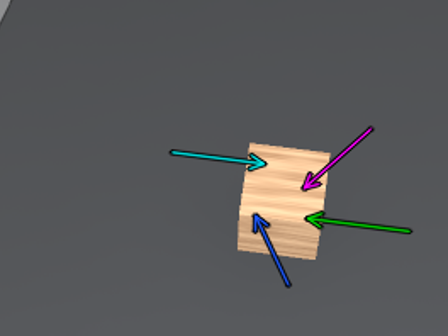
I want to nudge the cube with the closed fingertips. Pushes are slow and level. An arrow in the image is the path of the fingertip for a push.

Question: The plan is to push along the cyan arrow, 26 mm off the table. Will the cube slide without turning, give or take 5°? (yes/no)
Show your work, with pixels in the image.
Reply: The push goes from [172, 152] to [263, 163].
In the image, it goes mostly right.
The center of mass is at [283, 202]. Projected to the push's height, it's at [283, 195].
The push's line passes above the center of mass.
Pushing right, above the center of mass, turns it clockwise.
Answer: no
